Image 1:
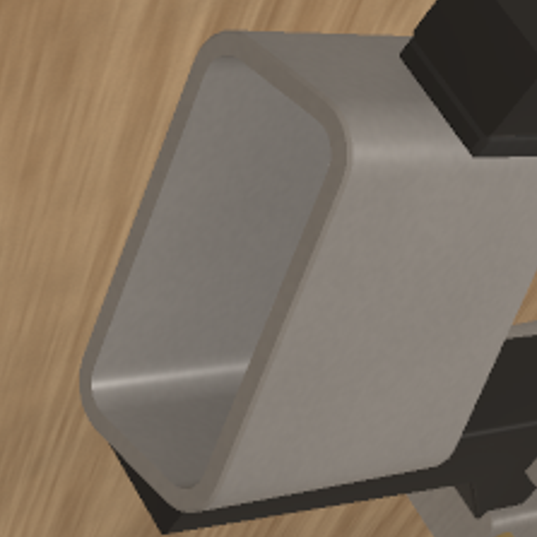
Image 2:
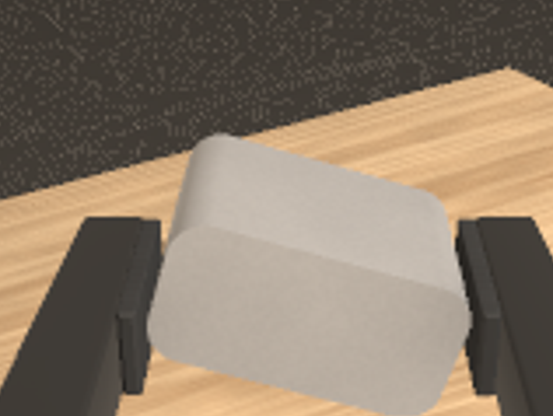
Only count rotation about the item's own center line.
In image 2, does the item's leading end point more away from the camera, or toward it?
Away
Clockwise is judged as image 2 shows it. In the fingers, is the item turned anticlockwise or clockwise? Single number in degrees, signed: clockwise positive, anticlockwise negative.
17
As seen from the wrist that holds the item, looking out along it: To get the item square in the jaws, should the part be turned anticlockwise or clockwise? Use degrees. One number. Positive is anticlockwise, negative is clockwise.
17
